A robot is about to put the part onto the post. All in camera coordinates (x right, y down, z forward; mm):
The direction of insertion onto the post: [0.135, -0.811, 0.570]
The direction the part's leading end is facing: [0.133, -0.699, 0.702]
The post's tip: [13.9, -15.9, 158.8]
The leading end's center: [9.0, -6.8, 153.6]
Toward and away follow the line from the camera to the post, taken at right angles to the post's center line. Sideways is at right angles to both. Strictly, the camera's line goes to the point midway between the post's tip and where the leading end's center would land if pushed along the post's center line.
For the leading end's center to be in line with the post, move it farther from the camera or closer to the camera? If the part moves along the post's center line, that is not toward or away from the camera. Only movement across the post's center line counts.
closer
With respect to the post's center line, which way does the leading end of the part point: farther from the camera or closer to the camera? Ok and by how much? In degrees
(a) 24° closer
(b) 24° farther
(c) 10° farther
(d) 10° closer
c
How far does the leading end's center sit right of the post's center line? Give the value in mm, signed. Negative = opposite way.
-3.4
